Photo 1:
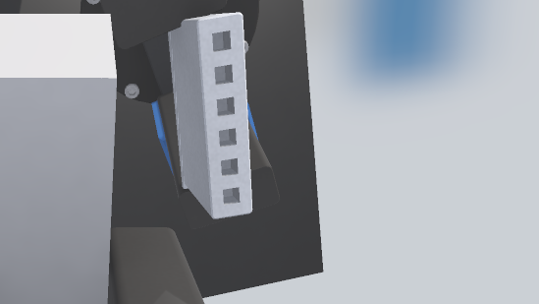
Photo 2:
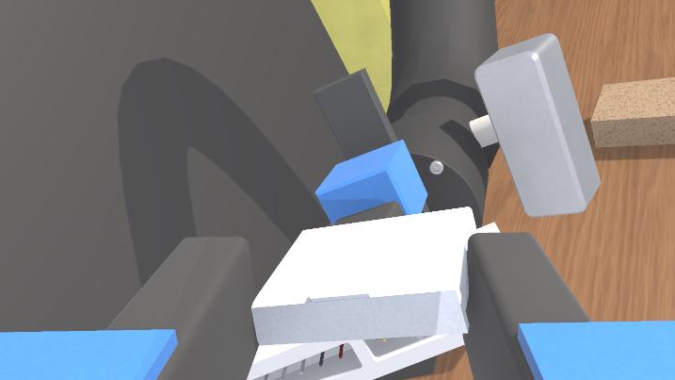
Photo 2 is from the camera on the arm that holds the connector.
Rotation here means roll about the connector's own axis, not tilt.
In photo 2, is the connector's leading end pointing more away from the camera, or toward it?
away
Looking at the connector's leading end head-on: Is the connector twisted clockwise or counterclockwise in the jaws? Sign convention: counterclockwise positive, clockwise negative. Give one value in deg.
-16
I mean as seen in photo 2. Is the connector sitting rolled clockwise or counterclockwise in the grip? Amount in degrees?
counterclockwise, 16 degrees
